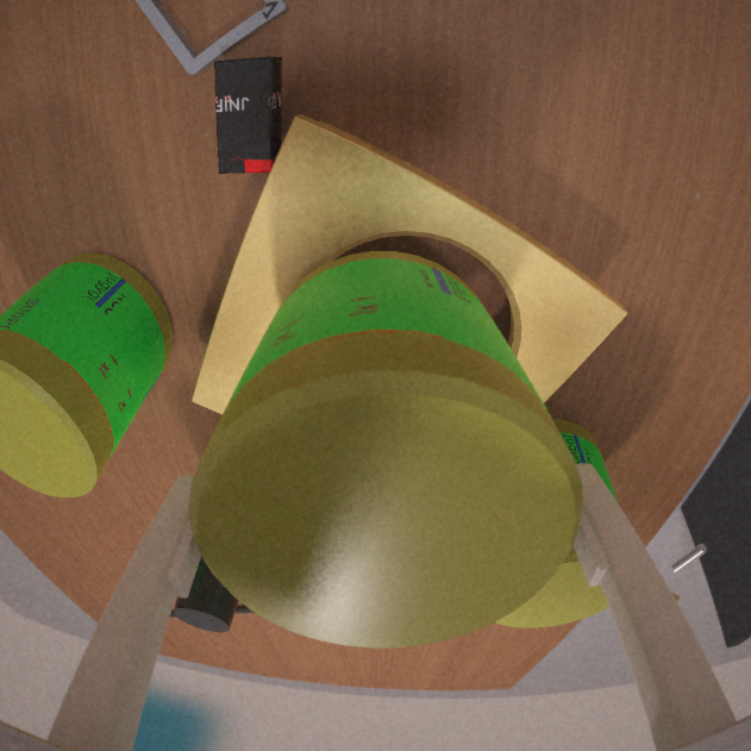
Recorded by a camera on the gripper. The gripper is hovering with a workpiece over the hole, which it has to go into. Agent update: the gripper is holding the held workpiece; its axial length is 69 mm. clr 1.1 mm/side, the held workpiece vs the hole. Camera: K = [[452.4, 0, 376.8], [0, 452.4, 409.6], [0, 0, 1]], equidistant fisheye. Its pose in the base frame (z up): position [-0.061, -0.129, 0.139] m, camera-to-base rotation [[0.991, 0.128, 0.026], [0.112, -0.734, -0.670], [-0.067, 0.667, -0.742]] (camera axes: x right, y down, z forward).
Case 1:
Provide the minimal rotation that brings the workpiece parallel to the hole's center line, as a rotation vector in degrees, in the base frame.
[10, -3, 0]
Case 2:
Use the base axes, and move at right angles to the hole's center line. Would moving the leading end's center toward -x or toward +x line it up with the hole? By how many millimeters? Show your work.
Move to the right ≈ 7.0 mm, along [1.00, 0.08, 0.00]
Move away from the viewer ≈ 1.0 mm, along [0.08, -1.00, 0.00]
x: 7.0 × 1.0 + 1.0 × 0.08 = 7.1 mm
So: 7.1 mm +x
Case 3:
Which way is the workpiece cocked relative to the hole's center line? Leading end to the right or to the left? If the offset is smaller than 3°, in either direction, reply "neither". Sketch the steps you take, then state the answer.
Leading end at (381, 362)
50 mm back along its center line: (385, 482)
If it were straight, that would be at (366, 509)
The difference has a component of 17.2 px to the right
At about 5.15 px/mm, that's 17.2 / 5.15 = 3.3 mm
Its rear end leans asin(3.3 / 50) = 4° that way, so its leading end points to the left
So: left
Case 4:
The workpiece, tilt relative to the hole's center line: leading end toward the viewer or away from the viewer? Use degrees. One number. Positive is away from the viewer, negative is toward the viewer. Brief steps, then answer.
Leading end at (381, 362)
50 mm back along its center line: (385, 482)
If it were straight, that would be at (366, 509)
The difference has a component of 25.6 px toward the viewer
At about 3.08 px/mm, that's 25.6 / 3.08 = 8.3 mm
Its rear end leans asin(8.3 / 50) = 10° that way, so its leading end points away from the viewer
So: 10
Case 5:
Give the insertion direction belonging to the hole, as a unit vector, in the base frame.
[0.00, 0.00, -1.00]
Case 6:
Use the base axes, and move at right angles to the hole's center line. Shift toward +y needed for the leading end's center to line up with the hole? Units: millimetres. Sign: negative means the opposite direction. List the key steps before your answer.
Move to the right ≈ 7.0 mm, along [1.00, 0.08, 0.00]
Move away from the viewer ≈ 1.0 mm, along [0.08, -1.00, 0.00]
y: 7.0 × 0.08 + 1.0 × -1.0 = -0.4 mm
So: -0.4
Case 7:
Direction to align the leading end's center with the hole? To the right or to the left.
right
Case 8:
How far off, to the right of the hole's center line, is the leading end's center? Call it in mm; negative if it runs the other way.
-7.0
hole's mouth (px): (406, 341)
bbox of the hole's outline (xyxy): [299, 239, 515, 420]
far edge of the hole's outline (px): (400, 420)
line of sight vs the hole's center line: 33°
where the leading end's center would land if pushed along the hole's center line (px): (384, 336)
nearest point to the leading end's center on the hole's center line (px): (406, 366)
